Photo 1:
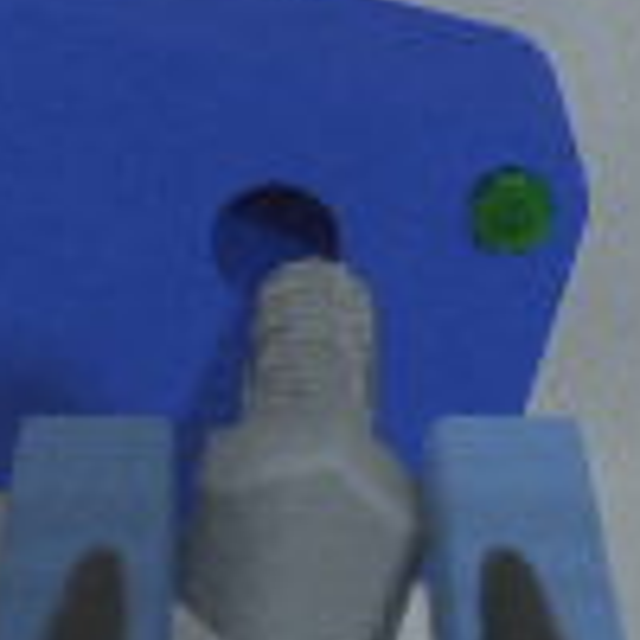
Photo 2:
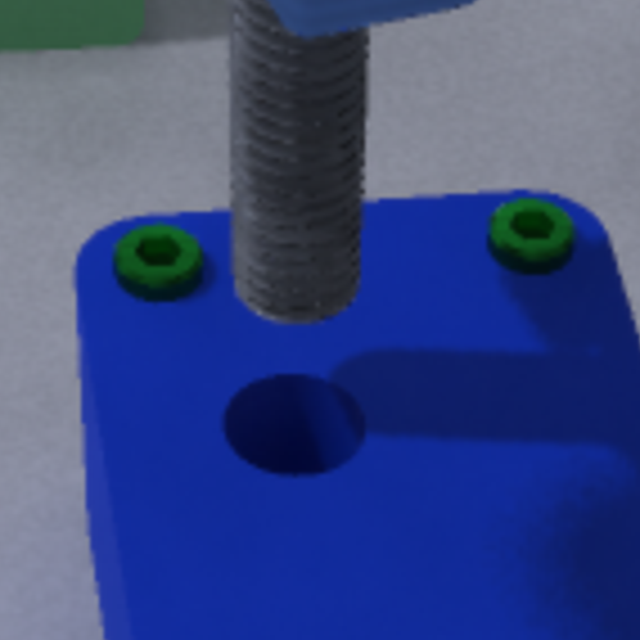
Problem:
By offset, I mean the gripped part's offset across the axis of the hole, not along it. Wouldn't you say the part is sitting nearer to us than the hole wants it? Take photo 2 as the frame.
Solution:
No
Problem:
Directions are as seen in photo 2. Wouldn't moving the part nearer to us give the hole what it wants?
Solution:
Yes
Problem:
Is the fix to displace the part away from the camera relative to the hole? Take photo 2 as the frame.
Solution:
No
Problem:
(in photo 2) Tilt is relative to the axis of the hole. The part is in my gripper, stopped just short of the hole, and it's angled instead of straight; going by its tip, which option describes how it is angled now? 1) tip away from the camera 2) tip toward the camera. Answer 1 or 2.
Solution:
1
